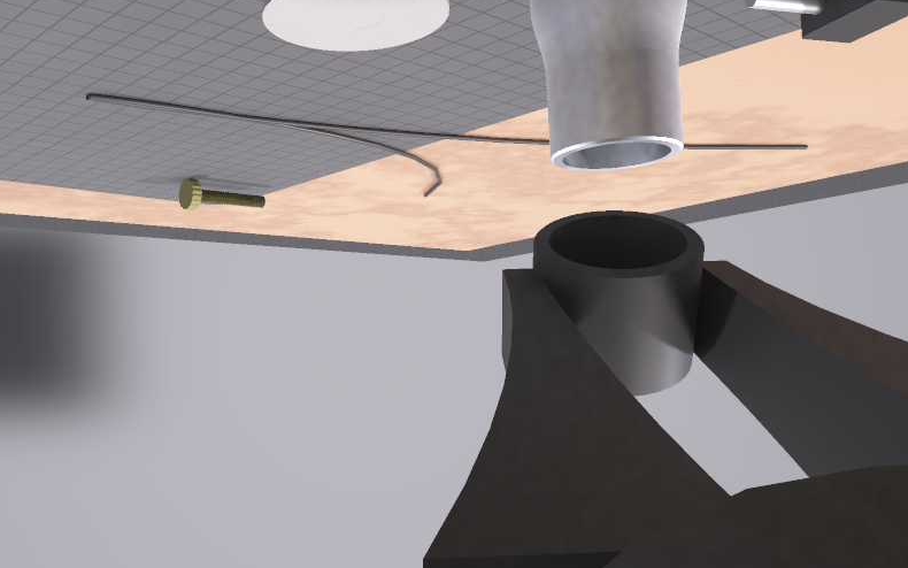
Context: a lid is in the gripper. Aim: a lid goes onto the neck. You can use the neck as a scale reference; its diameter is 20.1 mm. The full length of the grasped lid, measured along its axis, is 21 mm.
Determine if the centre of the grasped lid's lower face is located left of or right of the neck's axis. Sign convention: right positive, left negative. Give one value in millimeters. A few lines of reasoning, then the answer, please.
Leading end at (617, 240), neck at (615, 156)
Gap along the axis ≈ 13.3 mm
Pushed straight on, it lands at (612, 155)
Its miss has a component of 3.3 px left
Scale that way ≈ 6.67 px/mm
Offset = 3.3 / 6.67 = 0.5 mm
=> -0.5
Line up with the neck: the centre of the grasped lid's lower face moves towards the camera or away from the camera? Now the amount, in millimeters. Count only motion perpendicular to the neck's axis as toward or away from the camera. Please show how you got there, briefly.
Leading end at (617, 240), neck at (615, 156)
Gap along the axis ≈ 13.3 mm
Pushed straight on, it lands at (612, 155)
Its miss has a component of 1.1 px towards the camera
Scale that way ≈ 1.48 px/mm
Offset = 1.1 / 1.48 = 0.7 mm
=> away, 0.7 mm
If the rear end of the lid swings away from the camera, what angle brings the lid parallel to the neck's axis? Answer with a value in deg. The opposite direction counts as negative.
-32
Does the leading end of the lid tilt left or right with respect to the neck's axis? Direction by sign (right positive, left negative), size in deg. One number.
6
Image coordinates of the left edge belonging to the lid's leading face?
(533, 239)
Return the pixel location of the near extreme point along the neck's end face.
(615, 141)
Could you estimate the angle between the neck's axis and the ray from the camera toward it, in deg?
77°
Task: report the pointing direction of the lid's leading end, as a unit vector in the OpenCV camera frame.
[-0.07, -0.87, -0.48]
